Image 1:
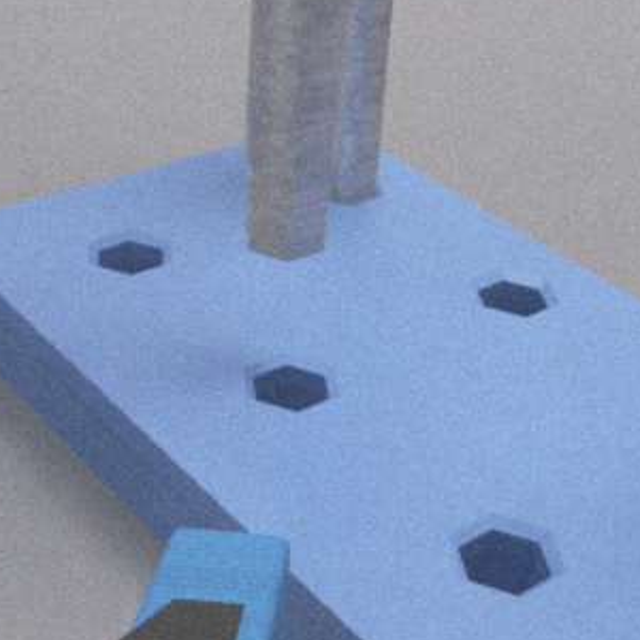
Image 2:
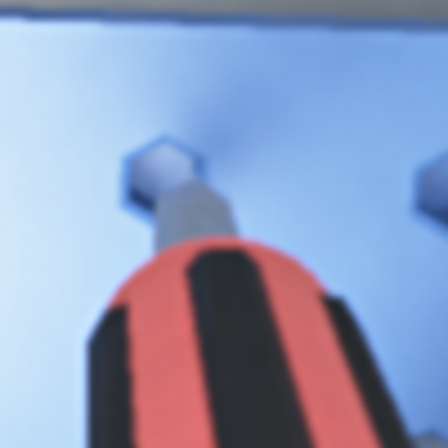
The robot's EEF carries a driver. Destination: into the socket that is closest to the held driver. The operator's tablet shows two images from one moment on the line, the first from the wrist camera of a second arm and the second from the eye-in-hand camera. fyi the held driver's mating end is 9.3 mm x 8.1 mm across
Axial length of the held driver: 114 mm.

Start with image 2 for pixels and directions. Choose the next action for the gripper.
Roll the driver 2° counterclockwise, as seen from its back end. Shift the driver 3 mm left. Then slide it straight in.
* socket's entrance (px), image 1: (291,380)
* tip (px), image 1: (284,243)
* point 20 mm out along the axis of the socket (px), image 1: (299,223)
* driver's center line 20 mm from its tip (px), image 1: (296,62)
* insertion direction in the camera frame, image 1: [-0.06, 0.80, 0.60]
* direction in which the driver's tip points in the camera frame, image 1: [-0.09, 0.81, 0.58]
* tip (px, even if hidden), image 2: (191,216)
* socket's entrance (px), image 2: (163,183)
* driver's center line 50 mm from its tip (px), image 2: (221,367)
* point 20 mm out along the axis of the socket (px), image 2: (169,222)
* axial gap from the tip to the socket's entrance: 16 mm
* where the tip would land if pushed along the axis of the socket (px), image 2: (184,185)
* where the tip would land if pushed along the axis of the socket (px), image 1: (278,369)
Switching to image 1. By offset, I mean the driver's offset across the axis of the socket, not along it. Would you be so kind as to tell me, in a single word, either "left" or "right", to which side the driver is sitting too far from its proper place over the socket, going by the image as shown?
left
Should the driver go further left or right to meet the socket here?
right
